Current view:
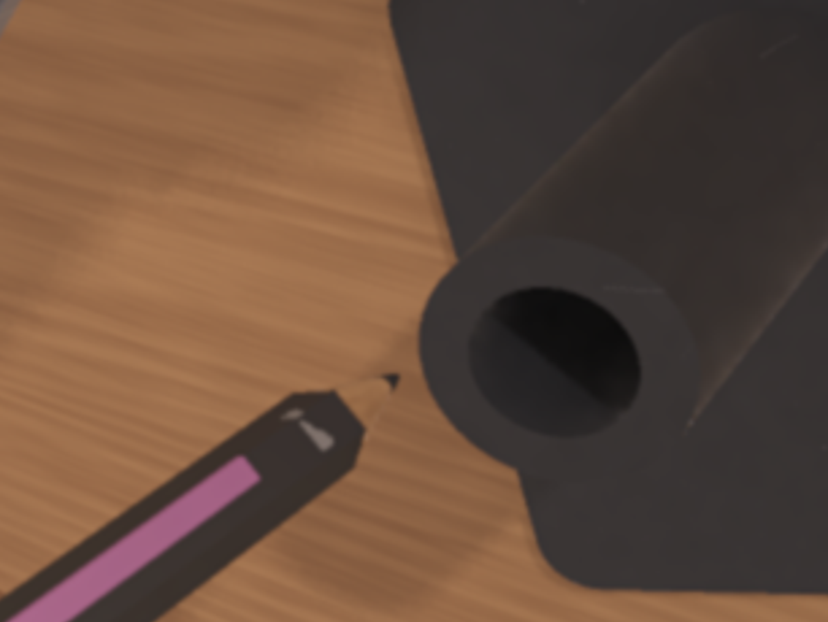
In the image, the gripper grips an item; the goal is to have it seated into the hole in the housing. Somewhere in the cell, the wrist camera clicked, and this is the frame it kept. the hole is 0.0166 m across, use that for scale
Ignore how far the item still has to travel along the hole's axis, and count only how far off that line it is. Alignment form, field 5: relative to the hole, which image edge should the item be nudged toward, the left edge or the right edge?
Right edge

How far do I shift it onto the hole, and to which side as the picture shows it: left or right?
10.1 mm to the right

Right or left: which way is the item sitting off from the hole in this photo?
left

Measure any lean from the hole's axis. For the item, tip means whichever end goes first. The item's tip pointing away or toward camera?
away

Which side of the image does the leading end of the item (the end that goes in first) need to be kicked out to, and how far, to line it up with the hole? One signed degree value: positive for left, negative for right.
6°

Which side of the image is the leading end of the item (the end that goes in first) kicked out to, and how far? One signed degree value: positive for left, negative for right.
-6°

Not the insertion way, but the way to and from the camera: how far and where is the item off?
5.6 mm too far from the camera

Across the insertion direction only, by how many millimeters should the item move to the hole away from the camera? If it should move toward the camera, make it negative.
-5.6 mm

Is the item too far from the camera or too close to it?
Too far from the camera, by 5.6 mm.
